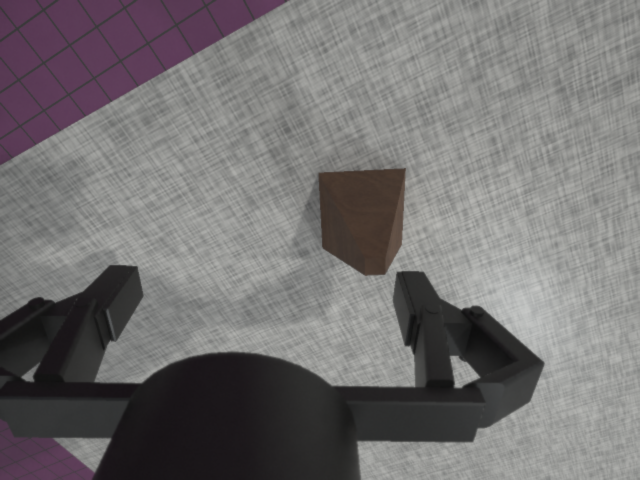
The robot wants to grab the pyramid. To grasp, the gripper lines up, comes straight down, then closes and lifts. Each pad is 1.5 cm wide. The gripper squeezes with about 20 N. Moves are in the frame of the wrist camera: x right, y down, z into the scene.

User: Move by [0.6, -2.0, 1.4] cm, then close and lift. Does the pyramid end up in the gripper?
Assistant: Yes.

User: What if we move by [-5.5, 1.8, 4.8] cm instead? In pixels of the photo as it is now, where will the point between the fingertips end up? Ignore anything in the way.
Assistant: [173, 309]

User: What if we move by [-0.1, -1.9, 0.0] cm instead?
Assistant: [265, 234]
